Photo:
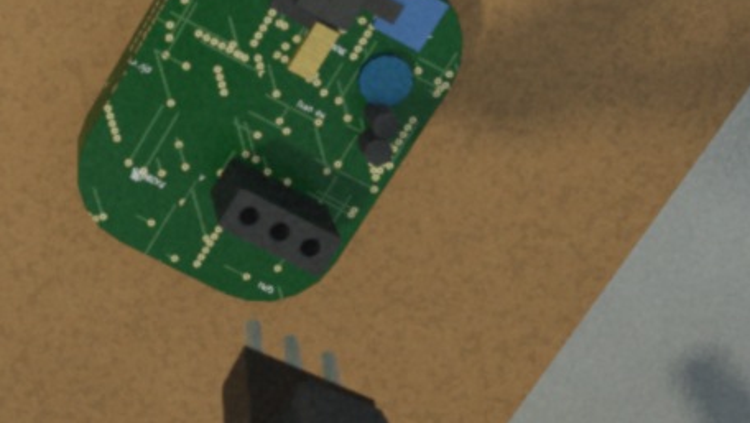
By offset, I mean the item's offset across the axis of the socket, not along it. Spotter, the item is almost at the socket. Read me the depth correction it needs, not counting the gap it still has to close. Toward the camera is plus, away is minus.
+0.7 mm

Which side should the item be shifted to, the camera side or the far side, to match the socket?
The camera side, 0.7 mm.

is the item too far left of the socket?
yes

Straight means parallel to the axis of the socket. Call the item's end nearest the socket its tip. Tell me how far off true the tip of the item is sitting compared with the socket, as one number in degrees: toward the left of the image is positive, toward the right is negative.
-5°

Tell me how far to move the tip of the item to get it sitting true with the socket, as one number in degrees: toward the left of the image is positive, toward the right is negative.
5°

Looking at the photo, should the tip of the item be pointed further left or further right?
It should be pointed further left.

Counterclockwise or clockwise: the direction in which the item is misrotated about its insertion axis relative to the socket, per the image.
counterclockwise

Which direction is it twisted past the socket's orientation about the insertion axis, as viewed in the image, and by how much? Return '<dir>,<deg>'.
counterclockwise,5
